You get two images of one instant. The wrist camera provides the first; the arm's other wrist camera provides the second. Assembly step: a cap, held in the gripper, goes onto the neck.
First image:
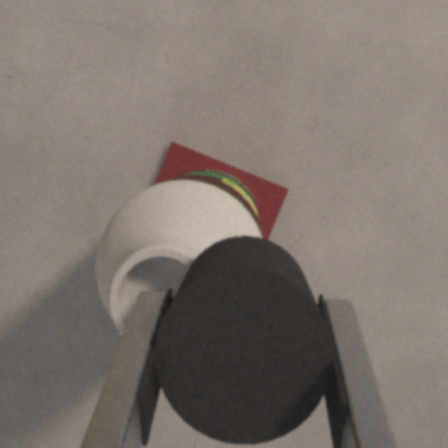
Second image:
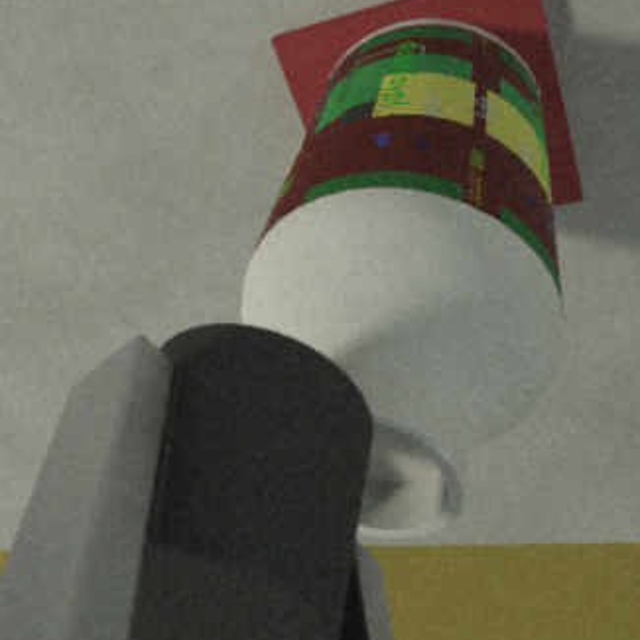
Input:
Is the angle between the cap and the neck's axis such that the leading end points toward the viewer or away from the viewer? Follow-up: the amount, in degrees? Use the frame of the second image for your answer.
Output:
0°
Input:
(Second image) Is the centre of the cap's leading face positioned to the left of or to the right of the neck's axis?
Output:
left
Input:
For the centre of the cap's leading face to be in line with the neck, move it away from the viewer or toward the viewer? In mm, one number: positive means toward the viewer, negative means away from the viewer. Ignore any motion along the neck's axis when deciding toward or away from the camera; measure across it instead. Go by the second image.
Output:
-13.2
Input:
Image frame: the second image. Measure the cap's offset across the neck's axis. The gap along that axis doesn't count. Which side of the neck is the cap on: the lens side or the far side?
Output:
the lens side
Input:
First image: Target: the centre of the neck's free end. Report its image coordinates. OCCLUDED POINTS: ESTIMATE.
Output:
(161, 300)
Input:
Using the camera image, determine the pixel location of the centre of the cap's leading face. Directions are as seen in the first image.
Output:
(244, 299)
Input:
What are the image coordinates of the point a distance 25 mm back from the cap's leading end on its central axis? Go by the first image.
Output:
(243, 344)
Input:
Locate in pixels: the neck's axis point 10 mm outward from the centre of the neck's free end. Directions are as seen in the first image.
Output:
(152, 315)
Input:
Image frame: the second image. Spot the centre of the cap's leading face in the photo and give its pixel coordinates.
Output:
(256, 408)
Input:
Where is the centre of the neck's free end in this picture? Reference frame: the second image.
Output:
(367, 481)
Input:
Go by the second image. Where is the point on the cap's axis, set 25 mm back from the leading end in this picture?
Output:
(201, 573)
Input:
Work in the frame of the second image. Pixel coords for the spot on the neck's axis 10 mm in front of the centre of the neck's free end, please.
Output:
(358, 541)
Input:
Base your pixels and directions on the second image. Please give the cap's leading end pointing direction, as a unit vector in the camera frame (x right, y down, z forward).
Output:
[0.30, -0.54, 0.79]
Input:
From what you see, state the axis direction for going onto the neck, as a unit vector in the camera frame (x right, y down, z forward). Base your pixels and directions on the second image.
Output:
[0.30, -0.54, 0.79]
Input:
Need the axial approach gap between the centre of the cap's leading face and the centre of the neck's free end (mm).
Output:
3.2 mm
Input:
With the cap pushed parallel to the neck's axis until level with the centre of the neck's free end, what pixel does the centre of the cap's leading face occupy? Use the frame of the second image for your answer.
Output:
(262, 391)
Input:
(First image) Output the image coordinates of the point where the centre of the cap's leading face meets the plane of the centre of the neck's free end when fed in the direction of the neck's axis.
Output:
(245, 295)
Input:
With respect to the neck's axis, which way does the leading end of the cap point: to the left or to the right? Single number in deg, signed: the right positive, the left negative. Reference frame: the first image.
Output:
0
